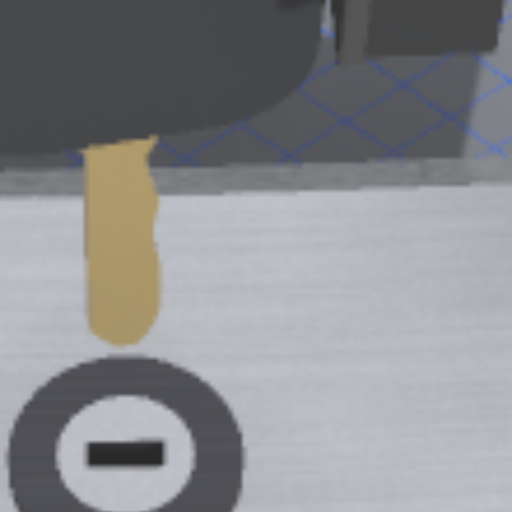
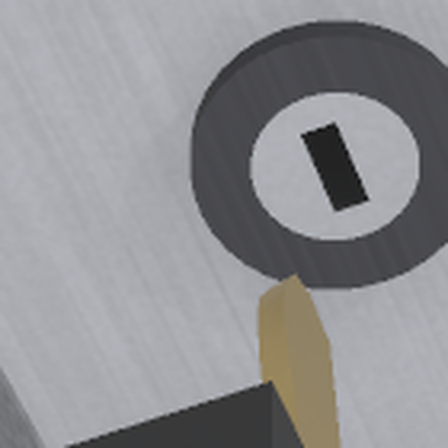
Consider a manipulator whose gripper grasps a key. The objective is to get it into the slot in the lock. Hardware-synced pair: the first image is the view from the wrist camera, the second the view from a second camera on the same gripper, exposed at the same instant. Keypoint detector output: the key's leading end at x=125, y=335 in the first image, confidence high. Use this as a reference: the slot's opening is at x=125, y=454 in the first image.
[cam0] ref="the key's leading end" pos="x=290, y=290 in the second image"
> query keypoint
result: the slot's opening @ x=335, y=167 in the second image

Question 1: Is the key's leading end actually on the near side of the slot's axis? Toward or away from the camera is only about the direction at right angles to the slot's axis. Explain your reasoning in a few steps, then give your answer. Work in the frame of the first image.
The first image: tip at x=125, y=335, slot at x=125, y=454
The second image: tip at x=290, y=290, slot at x=335, y=167
Let g be the gap along the axis, d the offset away from the first image's camera, and s the offset to the right in the first image
s ≈ 0.3 mm
In the first image it looks 10.1 mm out along the axis: 0.48 g + 0.88 d = 10.1
In the second image it looks -3.6 mm across the axis (right is positive): -0.96 d - 0.29 s = -3.6
Solving: g = 14.3 mm, d = 3.7 mm
Answer: no

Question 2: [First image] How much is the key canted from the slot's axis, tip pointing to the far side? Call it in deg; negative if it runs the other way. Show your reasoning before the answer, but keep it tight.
Tip at x=125, y=335
30 mm back along its center line: x=127, y=119
If it were straight, that would be at x=119, y=109
The difference has a component of 9.8 px to the near side
At about 10.77 px/mm, that's 9.8 / 10.77 = 0.9 mm
Its tail end leans asin(0.9 / 30) = 2° that way, so its tip points to the far side
Answer: 2

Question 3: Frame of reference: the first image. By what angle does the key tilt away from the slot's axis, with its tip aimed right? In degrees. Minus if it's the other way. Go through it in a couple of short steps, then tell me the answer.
Tip at x=125, y=335
30 mm back along its center line: x=127, y=119
If it were straight, that would be at x=119, y=109
The difference has a component of 7.5 px right
At about 14.02 px/mm, that's 7.5 / 14.02 = 0.5 mm
Its tail end leans asin(0.5 / 30) = 1° that way, so its tip points left
Answer: -1

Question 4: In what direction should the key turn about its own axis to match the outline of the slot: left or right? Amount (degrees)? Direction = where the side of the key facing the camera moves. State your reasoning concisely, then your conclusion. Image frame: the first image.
Across its tip, its midline runs from x=114, y=337 to x=136, y=333
Matched to the slot, that would run from x=114, y=335 to x=136, y=335
So it's rolled about 11° right
Answer: left, 11°

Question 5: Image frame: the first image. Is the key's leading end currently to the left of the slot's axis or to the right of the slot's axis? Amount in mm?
right, 0.3 mm
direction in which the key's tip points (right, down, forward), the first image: [0.00, 0.73, 0.69]
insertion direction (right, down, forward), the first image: [0.02, 0.75, 0.67]
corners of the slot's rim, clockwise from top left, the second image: x=300, y=134, x=335, y=121, x=369, y=200, x=334, y=212
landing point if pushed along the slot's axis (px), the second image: x=287, y=181
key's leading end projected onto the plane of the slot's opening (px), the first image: x=127, y=419

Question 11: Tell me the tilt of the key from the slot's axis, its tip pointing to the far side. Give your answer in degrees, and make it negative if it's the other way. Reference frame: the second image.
2
